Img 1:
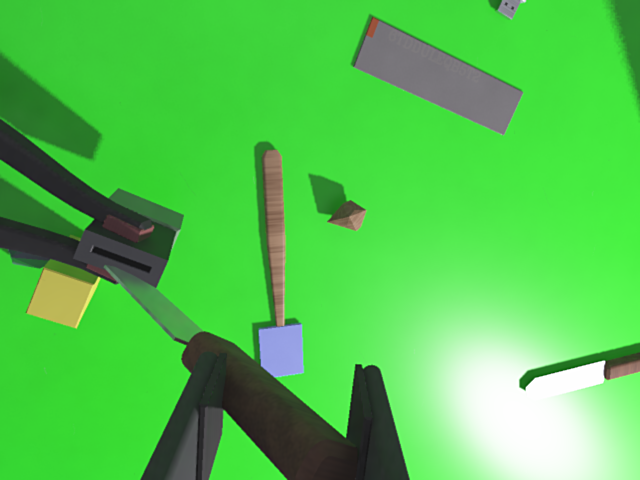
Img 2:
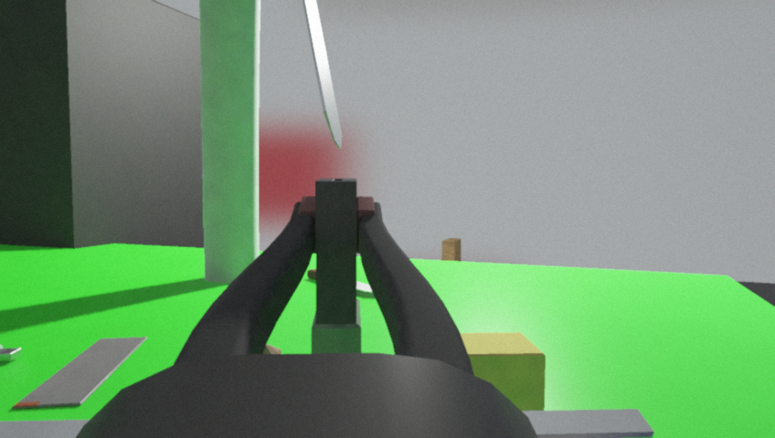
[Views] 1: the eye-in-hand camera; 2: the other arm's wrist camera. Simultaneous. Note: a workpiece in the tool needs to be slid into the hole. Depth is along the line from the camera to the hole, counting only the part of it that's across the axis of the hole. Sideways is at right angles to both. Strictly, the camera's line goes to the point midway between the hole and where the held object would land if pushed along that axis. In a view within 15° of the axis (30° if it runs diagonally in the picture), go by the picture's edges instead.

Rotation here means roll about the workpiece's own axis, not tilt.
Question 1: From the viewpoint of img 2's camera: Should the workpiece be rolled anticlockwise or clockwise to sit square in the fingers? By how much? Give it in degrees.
31 degrees clockwise
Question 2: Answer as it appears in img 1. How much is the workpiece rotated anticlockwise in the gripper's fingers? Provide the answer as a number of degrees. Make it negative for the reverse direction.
-31
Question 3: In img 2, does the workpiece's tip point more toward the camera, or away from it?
Toward
